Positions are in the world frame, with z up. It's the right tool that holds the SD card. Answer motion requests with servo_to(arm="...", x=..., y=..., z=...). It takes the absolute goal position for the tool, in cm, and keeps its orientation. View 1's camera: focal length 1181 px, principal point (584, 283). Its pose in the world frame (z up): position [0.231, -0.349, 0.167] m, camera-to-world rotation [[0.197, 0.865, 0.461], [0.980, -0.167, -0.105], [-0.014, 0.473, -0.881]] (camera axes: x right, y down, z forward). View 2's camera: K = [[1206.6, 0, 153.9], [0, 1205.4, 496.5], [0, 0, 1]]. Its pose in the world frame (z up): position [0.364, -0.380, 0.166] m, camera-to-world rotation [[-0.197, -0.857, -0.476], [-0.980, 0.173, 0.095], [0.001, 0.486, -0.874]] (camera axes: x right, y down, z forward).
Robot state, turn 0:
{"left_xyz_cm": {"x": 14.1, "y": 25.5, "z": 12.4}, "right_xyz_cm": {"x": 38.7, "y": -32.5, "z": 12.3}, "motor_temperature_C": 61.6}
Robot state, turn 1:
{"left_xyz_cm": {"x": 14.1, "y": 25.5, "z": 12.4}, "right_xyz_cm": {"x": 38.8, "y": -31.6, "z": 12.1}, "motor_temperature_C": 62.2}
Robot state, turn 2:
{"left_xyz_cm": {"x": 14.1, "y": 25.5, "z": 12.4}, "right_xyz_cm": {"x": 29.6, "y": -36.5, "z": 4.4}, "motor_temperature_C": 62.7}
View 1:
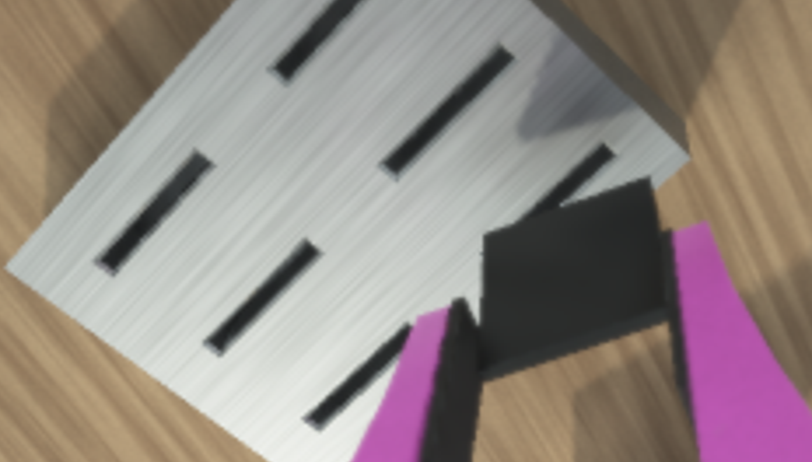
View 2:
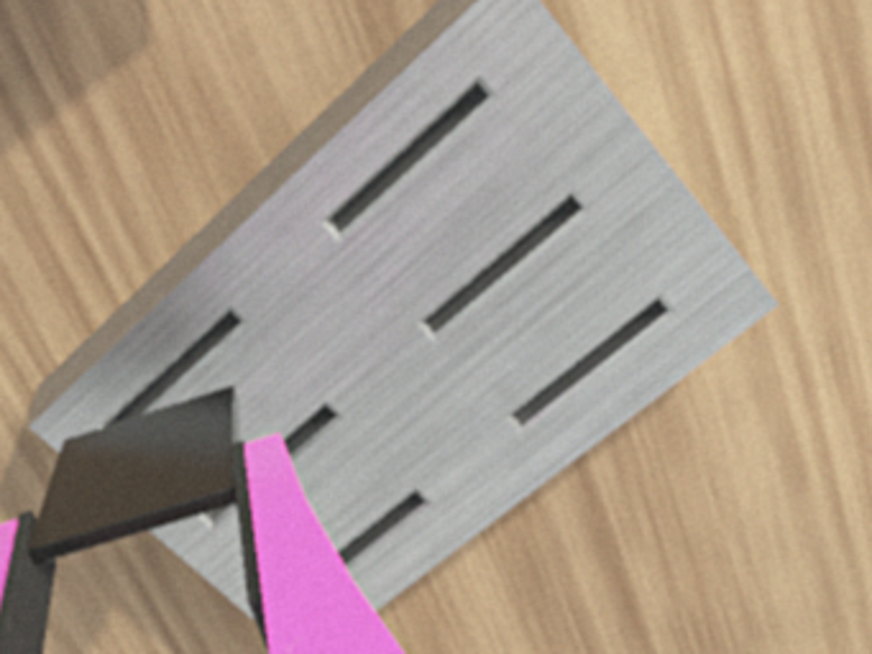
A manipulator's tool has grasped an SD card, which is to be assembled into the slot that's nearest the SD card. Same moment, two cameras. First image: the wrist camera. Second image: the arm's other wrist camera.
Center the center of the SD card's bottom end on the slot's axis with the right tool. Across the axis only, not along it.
servo_to(arm="right", x=29.8, y=-36.8, z=4.4)
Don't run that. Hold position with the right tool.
servo_to(arm="right", x=29.6, y=-36.5, z=4.4)
